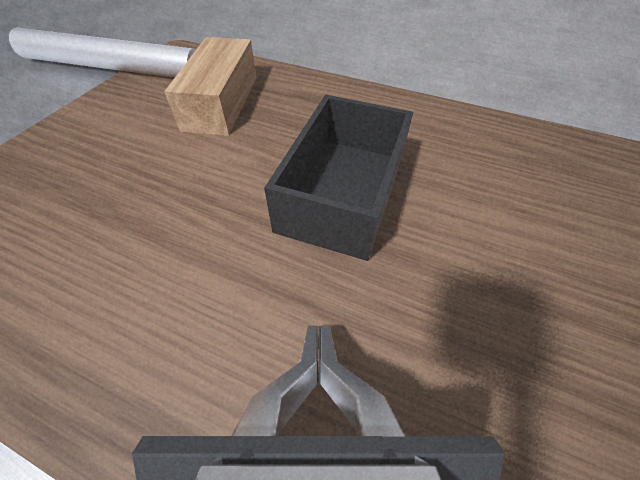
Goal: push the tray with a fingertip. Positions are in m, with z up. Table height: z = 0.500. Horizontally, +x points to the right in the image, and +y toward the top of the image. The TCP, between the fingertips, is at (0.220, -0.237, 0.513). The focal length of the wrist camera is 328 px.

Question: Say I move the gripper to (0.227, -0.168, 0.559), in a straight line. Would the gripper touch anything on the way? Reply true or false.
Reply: false

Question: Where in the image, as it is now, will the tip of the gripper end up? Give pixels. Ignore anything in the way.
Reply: (334, 158)

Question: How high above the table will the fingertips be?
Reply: 0.059 m

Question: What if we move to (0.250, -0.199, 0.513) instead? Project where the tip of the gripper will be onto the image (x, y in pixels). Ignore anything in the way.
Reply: (375, 265)
